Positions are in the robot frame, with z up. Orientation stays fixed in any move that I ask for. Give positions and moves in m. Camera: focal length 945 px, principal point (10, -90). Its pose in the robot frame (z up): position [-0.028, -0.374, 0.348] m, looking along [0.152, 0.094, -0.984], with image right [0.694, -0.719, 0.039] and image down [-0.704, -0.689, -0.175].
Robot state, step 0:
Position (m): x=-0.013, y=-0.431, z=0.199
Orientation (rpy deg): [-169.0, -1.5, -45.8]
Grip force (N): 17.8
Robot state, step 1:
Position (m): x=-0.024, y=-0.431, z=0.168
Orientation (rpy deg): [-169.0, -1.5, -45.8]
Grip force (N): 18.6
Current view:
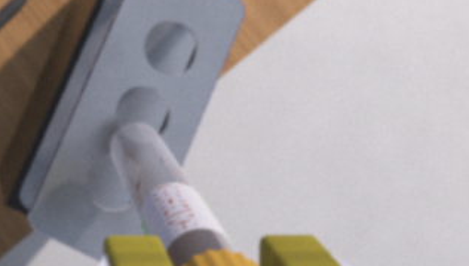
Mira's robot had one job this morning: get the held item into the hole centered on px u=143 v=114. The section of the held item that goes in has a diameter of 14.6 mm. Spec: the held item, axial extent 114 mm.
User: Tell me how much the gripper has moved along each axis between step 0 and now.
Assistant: x=-0.011, y=0.000, z=-0.031
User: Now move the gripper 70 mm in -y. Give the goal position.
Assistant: x=-0.024, y=-0.501, z=0.168
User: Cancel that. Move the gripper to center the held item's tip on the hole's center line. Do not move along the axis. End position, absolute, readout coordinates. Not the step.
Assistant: x=-0.015, y=-0.428, z=0.168
